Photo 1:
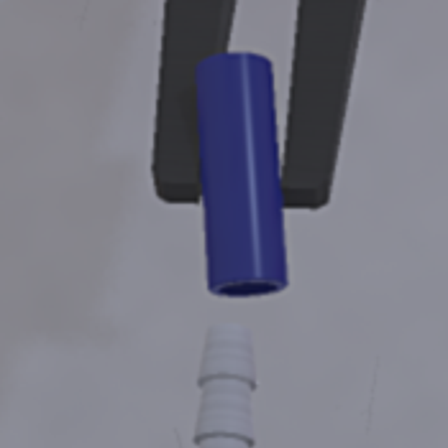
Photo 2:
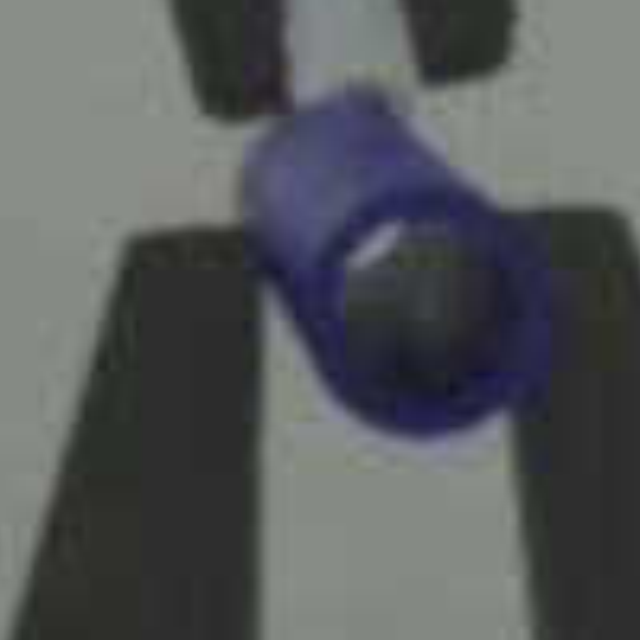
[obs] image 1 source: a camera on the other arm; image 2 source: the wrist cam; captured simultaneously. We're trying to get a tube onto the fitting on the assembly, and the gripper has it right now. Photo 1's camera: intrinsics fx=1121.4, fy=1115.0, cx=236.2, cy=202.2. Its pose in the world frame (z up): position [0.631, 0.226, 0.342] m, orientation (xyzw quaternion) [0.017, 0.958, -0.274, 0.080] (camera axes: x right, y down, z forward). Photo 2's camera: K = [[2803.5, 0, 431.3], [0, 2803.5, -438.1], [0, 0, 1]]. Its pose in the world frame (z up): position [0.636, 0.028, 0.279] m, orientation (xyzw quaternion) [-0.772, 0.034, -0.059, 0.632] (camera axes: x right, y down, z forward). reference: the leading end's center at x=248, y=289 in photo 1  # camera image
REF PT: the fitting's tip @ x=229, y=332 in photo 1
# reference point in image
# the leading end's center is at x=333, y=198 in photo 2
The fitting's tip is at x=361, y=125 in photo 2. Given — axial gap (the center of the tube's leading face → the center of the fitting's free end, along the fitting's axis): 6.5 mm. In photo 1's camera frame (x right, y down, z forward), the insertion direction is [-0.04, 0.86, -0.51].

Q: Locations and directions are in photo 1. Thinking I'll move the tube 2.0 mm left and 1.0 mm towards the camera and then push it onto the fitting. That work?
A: No. Swing the tube's tail end 6 deg right and 14 deg away from the camera, pivoting on its leading end. Then make that move, and push it straight on.
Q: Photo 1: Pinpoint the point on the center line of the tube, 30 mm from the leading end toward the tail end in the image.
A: x=234, y=68
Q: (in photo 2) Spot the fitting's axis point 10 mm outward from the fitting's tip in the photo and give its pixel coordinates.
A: x=374, y=200
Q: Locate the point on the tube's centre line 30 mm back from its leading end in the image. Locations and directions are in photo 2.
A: x=426, y=311
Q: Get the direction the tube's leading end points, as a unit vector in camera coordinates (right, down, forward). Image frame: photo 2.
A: [-0.16, 0.07, 0.98]
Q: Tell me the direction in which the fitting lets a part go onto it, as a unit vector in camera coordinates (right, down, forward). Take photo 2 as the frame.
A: [-0.09, -0.18, 0.98]
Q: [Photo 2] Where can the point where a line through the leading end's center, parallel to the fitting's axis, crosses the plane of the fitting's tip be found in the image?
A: x=326, y=149
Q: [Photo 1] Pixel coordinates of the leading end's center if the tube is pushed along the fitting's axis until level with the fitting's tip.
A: x=245, y=337
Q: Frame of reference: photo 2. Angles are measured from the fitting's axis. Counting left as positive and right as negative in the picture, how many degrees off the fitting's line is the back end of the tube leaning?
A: -6°
